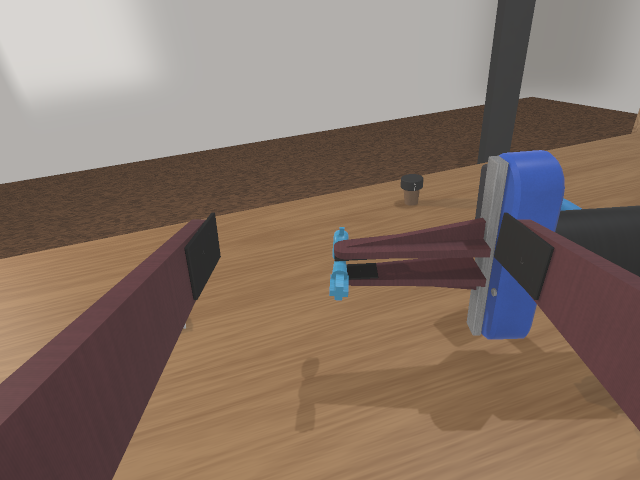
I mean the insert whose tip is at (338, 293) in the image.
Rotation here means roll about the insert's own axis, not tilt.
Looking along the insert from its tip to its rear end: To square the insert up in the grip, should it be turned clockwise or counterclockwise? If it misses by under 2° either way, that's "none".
counterclockwise
